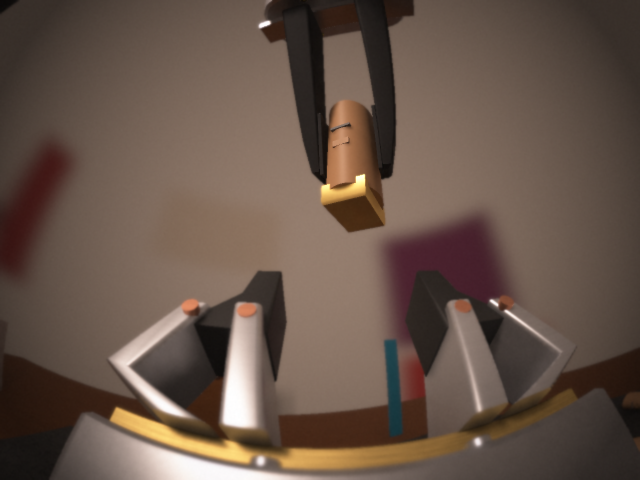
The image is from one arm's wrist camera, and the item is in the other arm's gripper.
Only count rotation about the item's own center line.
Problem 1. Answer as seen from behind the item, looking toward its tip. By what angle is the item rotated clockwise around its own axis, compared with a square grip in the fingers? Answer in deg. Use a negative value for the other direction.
+12
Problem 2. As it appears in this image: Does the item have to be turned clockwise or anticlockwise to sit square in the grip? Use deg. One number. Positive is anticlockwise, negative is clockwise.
-12
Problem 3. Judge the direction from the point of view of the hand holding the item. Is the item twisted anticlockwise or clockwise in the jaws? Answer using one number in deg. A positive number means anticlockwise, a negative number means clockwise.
-12
